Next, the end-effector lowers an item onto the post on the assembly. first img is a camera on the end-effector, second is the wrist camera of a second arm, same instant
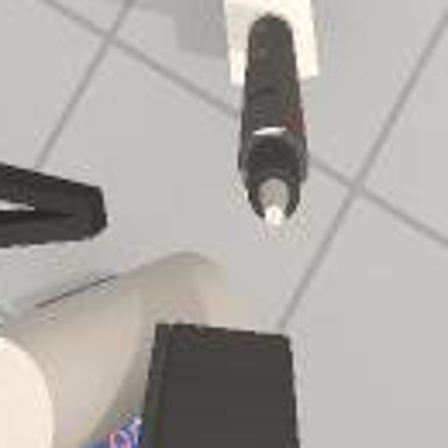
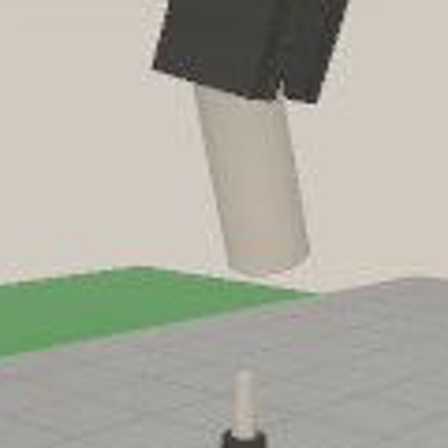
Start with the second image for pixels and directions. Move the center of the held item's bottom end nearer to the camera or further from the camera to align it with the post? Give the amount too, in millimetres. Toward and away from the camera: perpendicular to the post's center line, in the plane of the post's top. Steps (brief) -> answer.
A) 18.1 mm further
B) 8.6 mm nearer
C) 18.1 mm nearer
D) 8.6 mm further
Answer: The second image: leading end at (269, 258), post at (245, 374)
The first image: leading end at (189, 310), post at (274, 215)
Let g be the gap along the axis, d the offset away from the second image's camera, and s the offset to the right in the second image
s ≈ 2.6 mm
In the second image it looks 13.8 mm out along the axis: 0.97 g + 0.24 d = 13.8
In the first image it looks -8.1 mm across the axis (right is positive): 0.99 d + 0.15 s = -8.1
Solving: g = 16.3 mm, d = -8.6 mm
Final answer: D

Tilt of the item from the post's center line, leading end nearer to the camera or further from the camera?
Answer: further

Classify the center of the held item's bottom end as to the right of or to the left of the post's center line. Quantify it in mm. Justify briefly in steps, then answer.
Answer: Leading end at (269, 258), post at (245, 374)
Gap along the axis ≈ 16.3 mm
Pushed straight on, it lands at (266, 392)
Its miss has a component of 20.9 px to the right
Scale that way ≈ 8.03 px/mm
Offset = 20.9 / 8.03 = 2.6 mm
Final answer: right, 2.6 mm

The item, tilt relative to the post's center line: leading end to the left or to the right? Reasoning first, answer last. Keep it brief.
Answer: Leading end at (269, 258)
10 mm back along its center line: (255, 181)
If it were straight, that would be at (271, 176)
The difference has a component of 16.4 px to the left
At about 8.48 px/mm, that's 16.4 / 8.48 = 1.9 mm
Its rear end leans asin(1.9 / 10) = 11° that way, so its leading end points to the right
Final answer: right
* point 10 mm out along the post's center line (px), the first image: (275, 246)
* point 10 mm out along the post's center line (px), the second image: (247, 297)
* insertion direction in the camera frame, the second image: [-0.02, 1.00, 0.06]
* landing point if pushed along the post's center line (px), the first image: (198, 253)
